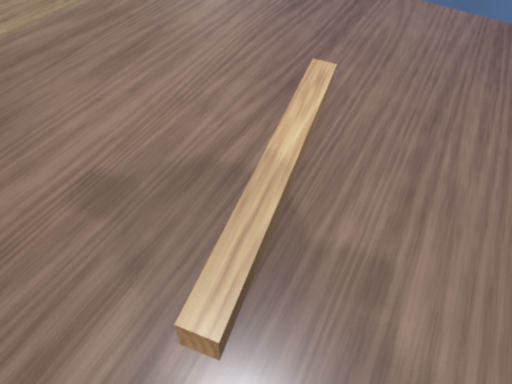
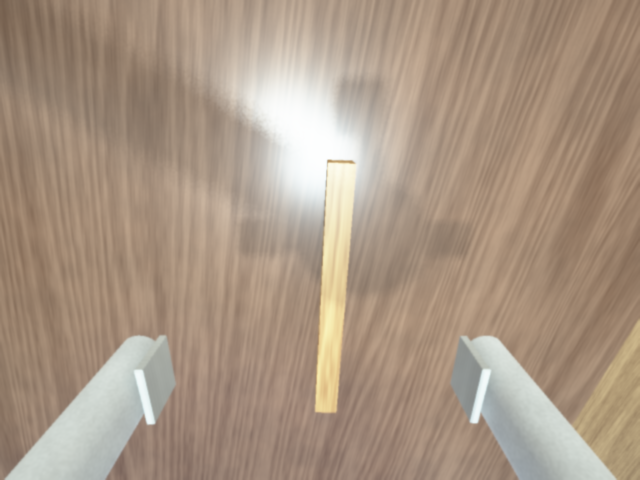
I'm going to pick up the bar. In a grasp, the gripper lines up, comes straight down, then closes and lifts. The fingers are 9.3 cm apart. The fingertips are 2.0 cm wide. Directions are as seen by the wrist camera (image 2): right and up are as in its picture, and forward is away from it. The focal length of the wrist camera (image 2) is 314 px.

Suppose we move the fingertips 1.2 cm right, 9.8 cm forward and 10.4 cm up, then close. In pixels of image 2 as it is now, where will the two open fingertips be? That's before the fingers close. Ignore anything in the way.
(263, 139) and (407, 140)

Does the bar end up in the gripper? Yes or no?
No

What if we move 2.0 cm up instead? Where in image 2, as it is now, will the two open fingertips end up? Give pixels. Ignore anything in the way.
(171, 299) and (453, 300)

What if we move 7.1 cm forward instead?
(232, 311) and (399, 311)

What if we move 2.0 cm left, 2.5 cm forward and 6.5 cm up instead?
(152, 176) and (380, 178)

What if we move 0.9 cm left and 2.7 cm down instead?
(144, 443) and (427, 441)
